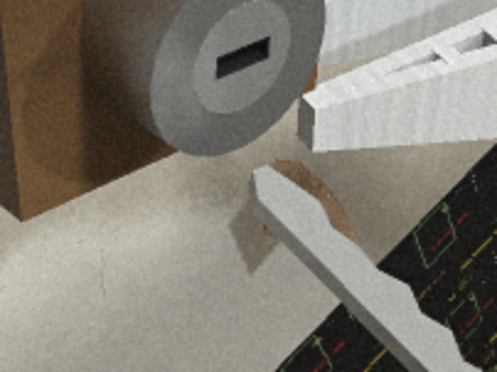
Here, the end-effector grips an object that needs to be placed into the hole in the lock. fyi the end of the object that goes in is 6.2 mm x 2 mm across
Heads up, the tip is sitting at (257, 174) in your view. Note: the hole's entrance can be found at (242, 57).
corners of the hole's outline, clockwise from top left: (215, 57), (269, 35), (268, 58), (215, 80)
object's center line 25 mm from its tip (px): (429, 347)
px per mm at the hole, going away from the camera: 6.7
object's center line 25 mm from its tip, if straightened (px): (441, 305)
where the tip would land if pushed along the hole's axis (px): (226, 152)

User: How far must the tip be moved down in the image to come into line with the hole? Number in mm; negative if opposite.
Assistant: -8.6

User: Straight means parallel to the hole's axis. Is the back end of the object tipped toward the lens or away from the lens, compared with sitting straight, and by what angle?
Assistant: Away from the lens, 12°

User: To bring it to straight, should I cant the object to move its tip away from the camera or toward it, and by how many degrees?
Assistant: Tip away from the camera, 12°

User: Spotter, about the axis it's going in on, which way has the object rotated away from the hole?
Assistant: Clockwise

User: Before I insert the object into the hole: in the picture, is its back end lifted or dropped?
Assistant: Dropped

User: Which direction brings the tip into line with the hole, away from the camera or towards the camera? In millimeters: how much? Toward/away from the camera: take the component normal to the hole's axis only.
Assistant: towards, 6.5 mm

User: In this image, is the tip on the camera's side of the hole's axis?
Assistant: no
